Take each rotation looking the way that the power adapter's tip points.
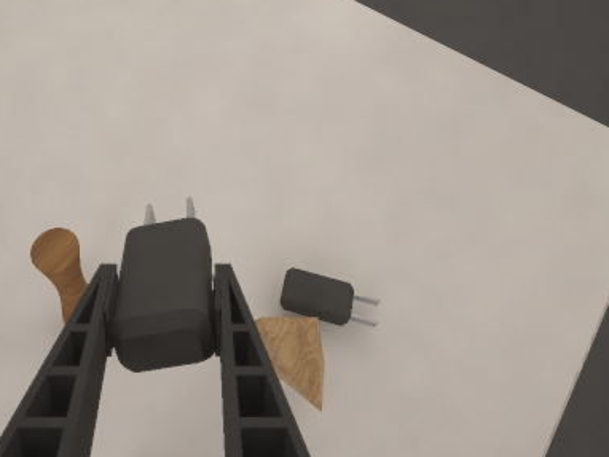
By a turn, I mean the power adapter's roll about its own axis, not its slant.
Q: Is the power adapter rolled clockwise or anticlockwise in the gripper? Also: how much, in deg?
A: Anticlockwise, 12°
